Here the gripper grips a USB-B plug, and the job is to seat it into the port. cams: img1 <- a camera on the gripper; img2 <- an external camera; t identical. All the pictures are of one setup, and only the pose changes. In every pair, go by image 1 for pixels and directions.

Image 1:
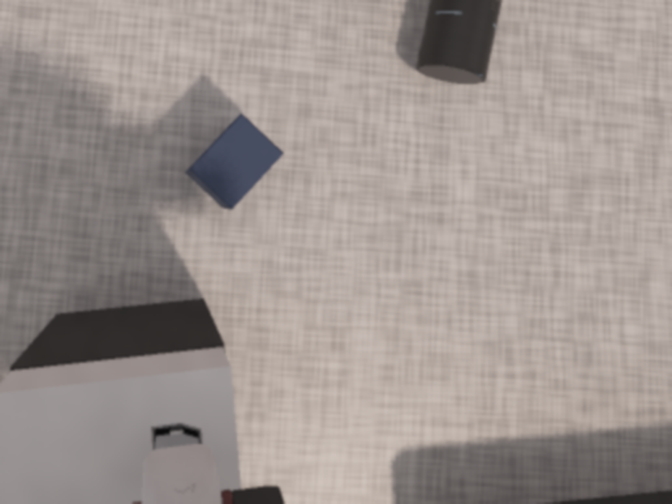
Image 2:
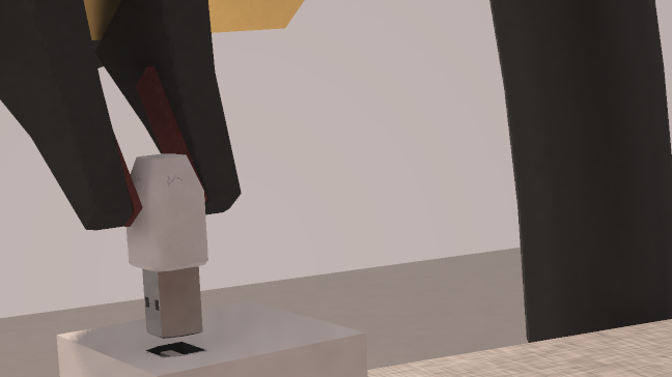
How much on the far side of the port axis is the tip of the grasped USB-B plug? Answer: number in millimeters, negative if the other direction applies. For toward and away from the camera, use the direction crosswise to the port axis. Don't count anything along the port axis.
0.0
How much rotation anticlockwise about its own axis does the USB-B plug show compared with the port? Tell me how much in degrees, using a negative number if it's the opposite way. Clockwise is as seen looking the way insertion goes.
0
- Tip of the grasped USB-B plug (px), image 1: (178, 457)
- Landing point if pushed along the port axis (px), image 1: (178, 451)

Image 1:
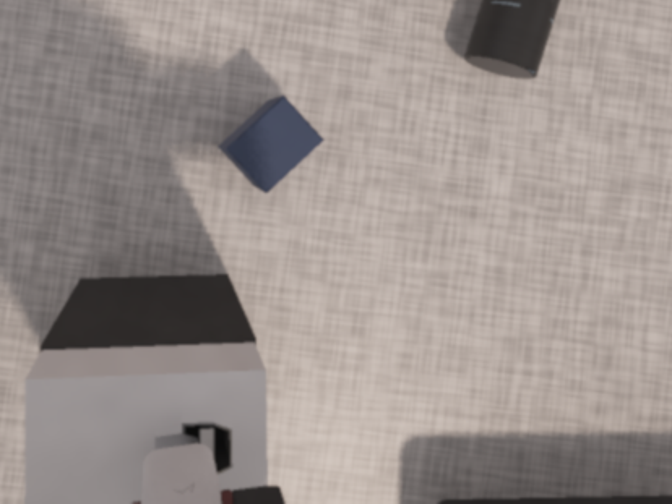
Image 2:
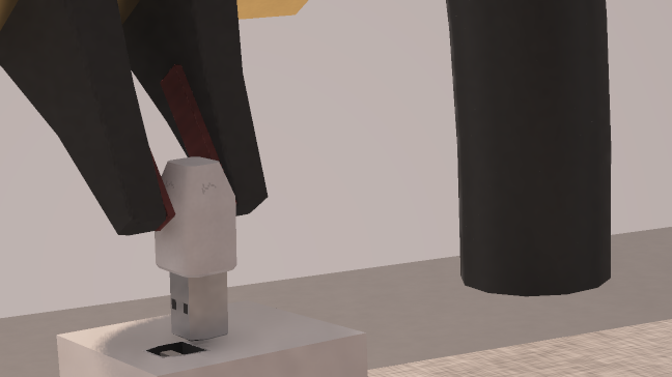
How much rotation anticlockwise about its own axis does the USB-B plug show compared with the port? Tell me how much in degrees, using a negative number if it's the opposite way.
+5
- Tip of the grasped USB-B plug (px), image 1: (178, 457)
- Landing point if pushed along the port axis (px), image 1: (178, 452)

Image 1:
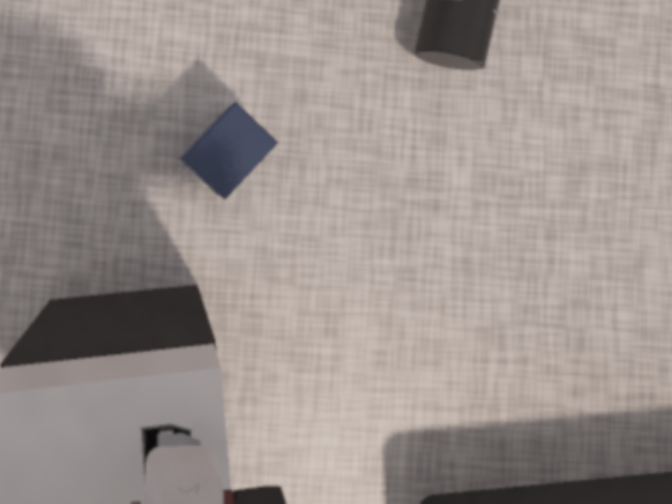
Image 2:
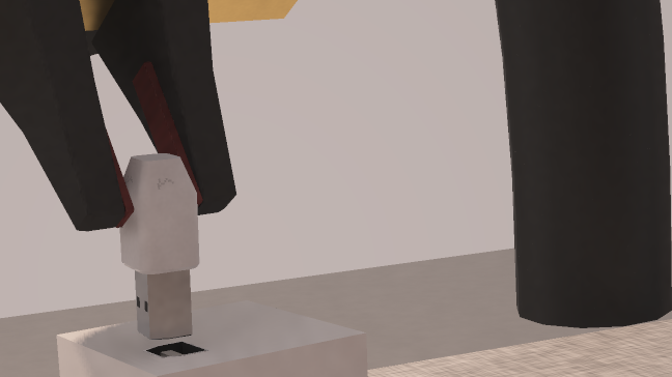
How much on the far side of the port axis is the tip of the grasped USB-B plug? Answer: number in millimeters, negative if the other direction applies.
-0.1
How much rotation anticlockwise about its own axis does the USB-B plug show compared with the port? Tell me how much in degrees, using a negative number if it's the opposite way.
-6
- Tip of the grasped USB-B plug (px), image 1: (178, 457)
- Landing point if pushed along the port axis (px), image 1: (178, 450)
